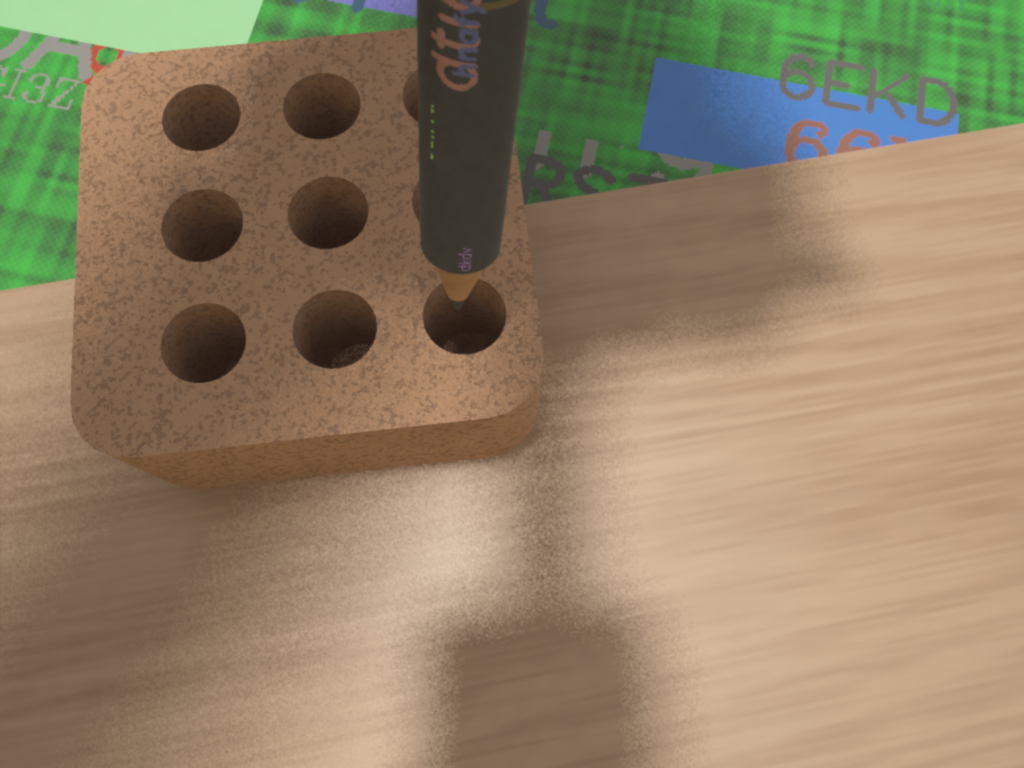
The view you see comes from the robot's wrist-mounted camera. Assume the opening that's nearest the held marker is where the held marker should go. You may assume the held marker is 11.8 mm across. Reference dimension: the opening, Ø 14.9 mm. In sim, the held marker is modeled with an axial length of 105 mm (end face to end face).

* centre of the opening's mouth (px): (464, 314)
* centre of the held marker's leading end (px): (457, 307)
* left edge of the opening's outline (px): (422, 320)
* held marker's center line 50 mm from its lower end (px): (470, 53)
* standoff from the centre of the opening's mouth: 11.0 mm
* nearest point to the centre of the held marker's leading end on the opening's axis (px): (461, 290)
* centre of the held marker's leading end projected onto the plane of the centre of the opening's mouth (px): (460, 330)
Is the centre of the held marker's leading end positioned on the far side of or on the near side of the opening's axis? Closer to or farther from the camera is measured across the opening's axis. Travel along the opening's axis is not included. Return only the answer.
near side
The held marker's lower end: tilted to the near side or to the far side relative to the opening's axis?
near side
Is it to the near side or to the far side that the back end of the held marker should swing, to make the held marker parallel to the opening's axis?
near side
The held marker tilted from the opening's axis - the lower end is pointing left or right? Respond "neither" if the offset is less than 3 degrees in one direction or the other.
left
